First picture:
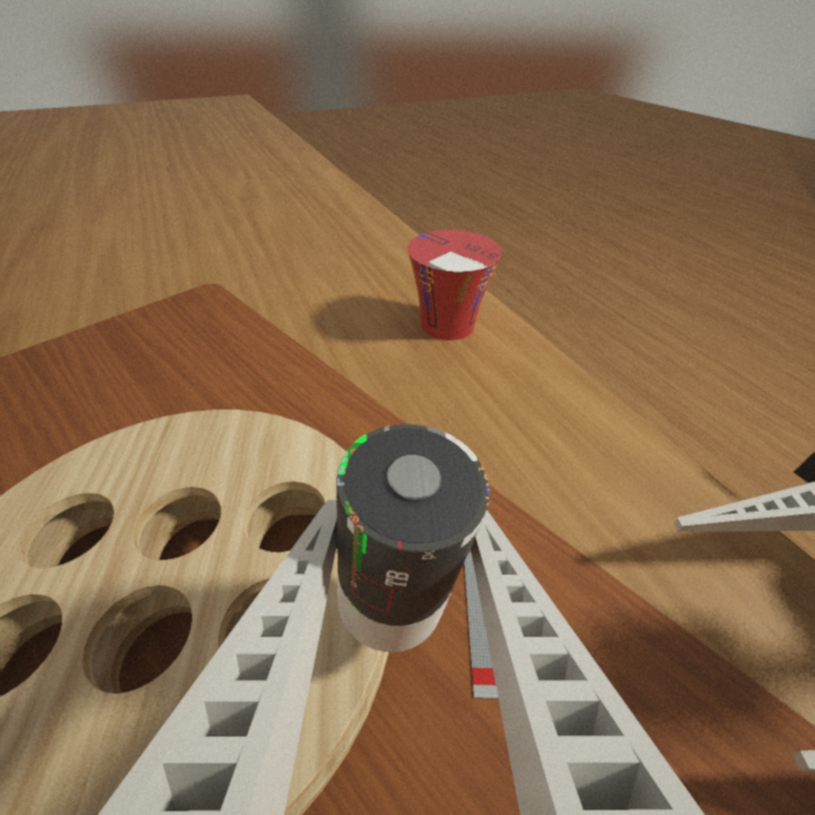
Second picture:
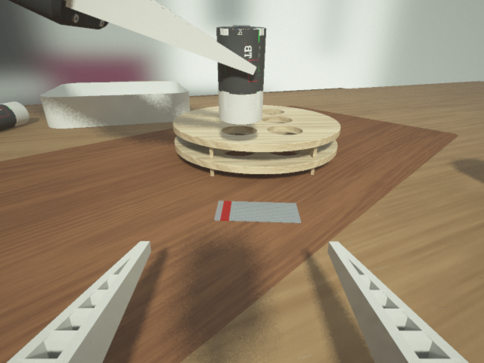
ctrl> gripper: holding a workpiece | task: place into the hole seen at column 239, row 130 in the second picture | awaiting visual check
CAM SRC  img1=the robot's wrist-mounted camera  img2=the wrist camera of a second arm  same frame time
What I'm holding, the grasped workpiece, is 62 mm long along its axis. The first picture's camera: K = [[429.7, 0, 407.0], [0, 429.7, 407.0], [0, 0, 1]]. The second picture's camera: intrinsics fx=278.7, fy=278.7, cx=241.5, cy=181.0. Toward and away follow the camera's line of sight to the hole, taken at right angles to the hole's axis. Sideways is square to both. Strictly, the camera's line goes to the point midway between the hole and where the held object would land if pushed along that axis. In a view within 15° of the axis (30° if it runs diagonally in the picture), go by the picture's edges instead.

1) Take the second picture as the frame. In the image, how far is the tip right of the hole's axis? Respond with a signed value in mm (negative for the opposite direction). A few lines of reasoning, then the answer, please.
Tip at [240, 117], hole at [239, 130]
Gap along the axis ≈ 21.2 mm
Pushed straight in, it lands at [240, 144]
Its miss has a component of 1.4 px right
Scale that way ≈ 1.15 px/mm
Offset = 1.4 / 1.15 = 1.2 mm
=> 1.2
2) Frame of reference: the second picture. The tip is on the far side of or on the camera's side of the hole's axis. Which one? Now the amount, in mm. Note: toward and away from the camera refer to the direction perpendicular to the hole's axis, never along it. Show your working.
The second picture: tip at [240, 117], hole at [239, 130]
The first picture: tip at [390, 594], hole at [269, 625]
Let g be the gap along the axis, d the offset away from the second picture's camera, and s the offset to the right in the second picture
s ≈ 1.2 mm
In the second picture it looks 9.6 mm out along the axis: 0.97 g + 0.26 d = 9.6
In the first picture it looks 33.0 mm across the axis (right is positive): -0.77 d + 0.64 s = 33.0
Solving: g = 21.1 mm, d = -41.9 mm
=> camera's side, 41.9 mm
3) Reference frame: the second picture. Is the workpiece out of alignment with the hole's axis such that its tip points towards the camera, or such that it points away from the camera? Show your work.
If it were straight, the workpiece would be seen about 78° from end-on
It's seen about 72° from end-on
Its rear end leans 78 - 72 = 6° towards the camera, so its tip points away from the camera
=> away
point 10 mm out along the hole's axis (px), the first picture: [263, 614]
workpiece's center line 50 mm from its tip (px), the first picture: [408, 506]
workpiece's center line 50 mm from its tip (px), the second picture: [241, 45]
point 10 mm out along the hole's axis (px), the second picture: [239, 119]
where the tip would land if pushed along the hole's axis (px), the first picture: [391, 619]
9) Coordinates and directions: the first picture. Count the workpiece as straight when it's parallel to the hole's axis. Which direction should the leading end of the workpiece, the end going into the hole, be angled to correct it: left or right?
right
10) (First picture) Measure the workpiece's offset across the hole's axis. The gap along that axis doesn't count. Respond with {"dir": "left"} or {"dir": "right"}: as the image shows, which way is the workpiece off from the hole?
{"dir": "right"}
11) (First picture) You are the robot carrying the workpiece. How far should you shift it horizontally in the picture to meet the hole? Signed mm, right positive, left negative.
-38.9 mm
